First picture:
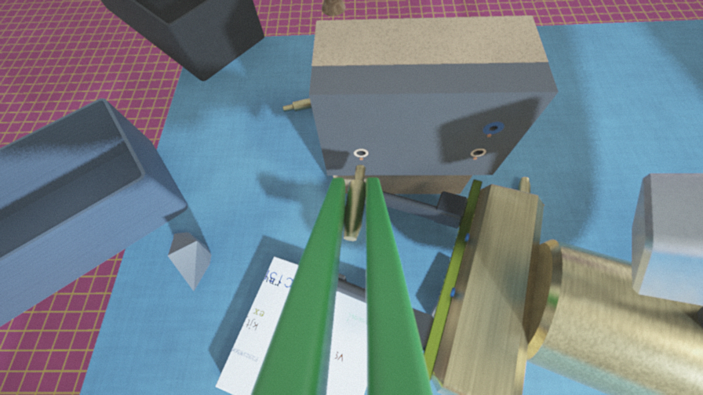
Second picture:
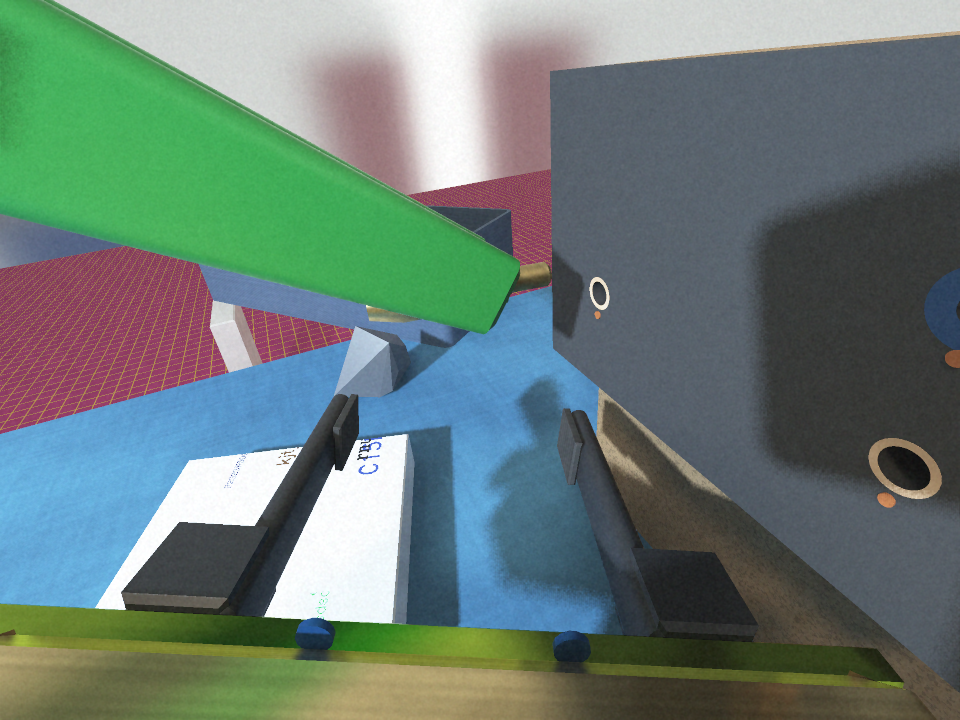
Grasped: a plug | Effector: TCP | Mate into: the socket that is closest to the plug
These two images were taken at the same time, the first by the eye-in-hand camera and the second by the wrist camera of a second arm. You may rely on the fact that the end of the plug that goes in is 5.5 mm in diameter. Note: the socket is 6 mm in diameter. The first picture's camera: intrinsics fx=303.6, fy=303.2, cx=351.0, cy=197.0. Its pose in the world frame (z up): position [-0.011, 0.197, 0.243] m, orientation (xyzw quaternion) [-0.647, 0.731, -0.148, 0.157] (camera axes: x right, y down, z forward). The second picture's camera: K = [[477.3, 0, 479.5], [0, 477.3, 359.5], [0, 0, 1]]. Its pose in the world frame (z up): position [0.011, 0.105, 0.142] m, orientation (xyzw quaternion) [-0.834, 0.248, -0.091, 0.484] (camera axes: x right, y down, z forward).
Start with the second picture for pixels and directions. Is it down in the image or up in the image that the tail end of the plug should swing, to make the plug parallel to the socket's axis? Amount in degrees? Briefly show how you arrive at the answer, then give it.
Leading end at (548, 273)
30 mm back along its center line: (418, 297)
If it were straight, that would be at (422, 304)
The difference has a component of 8.8 px up in the image
At about 4.79 px/mm, that's 8.8 / 4.79 = 1.8 mm
Its tail end leans asin(1.8 / 30) = 3° that way, so its leading end points down in the image
Answer: down, 3°

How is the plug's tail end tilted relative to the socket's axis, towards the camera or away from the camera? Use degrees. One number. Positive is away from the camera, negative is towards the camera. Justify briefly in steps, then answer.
If it were straight, the plug would be seen about 63° from end-on
It's seen about 69° from end-on
Its tail end leans 69 - 63 = 6° away from the camera, so its leading end points towards the camera
Answer: 6

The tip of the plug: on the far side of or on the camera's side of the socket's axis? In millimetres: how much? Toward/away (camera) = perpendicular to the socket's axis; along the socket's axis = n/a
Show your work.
The second picture: leading end at (548, 273), socket at (599, 293)
The first picture: leading end at (360, 166), socket at (361, 153)
Let g be the gap along the axis, d the offset away from the second picture's camera, and s the offset downward in the second picture
s ≈ -7.5 mm
In the second picture it looks 9.7 mm out along the axis: 0.85 g + 0.53 d + 0.02 s = 9.7
In the first picture it looks 0.0 mm across the axis (right is positive): -0.89 d + 0.46 s = 0.0
Solving: g = 14.0 mm, d = -3.9 mm
Answer: camera's side, 3.9 mm
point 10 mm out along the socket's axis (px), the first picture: (361, 167)
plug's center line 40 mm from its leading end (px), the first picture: (350, 236)
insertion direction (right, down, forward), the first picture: [0.02, -0.91, 0.42]
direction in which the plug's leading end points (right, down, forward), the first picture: [0.14, -0.90, 0.42]
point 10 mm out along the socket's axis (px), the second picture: (563, 303)
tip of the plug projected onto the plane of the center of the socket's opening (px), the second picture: (601, 260)
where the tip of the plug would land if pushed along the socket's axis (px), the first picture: (361, 144)

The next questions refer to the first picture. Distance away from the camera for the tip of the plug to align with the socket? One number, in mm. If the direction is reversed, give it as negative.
8.4

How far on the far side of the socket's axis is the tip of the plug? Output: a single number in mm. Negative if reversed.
-8.4
